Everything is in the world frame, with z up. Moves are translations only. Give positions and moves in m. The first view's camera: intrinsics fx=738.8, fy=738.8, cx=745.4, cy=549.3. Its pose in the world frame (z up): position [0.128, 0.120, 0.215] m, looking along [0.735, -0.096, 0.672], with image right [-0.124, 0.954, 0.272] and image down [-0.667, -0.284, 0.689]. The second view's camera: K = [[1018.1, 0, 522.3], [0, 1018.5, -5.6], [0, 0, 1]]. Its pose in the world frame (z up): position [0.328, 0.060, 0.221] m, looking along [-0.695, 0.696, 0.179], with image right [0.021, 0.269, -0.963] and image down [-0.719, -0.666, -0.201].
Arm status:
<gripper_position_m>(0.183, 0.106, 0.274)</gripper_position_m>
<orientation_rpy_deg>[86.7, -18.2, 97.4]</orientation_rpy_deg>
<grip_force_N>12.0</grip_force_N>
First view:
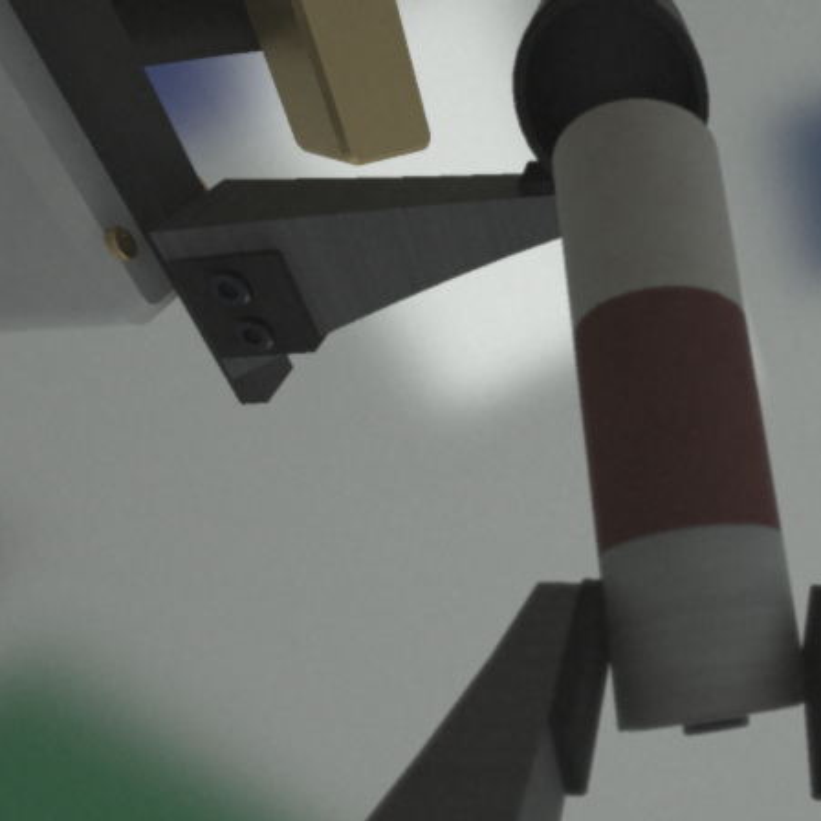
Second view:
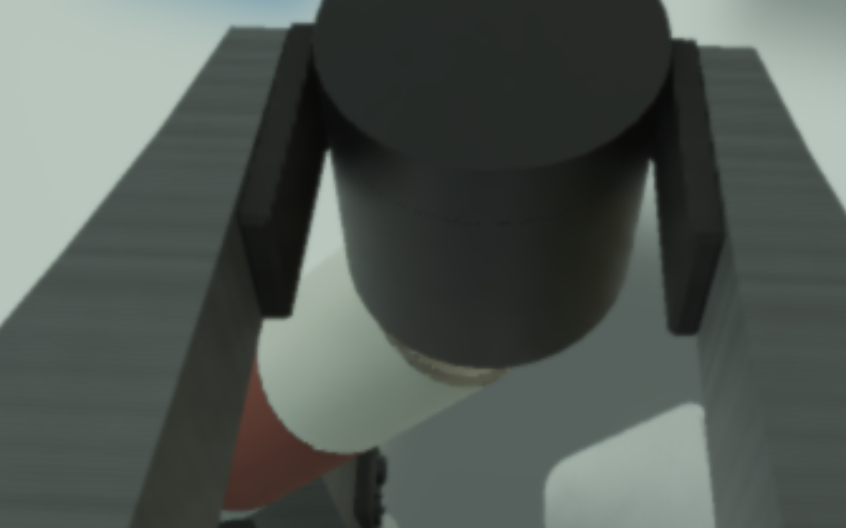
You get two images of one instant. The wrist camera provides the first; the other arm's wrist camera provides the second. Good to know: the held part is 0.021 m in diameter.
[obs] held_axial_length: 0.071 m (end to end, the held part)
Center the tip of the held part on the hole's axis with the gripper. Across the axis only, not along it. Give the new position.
(0.183, 0.105, 0.270)
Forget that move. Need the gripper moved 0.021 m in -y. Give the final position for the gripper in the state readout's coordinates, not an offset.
(0.183, 0.085, 0.274)
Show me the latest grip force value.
12.0 N
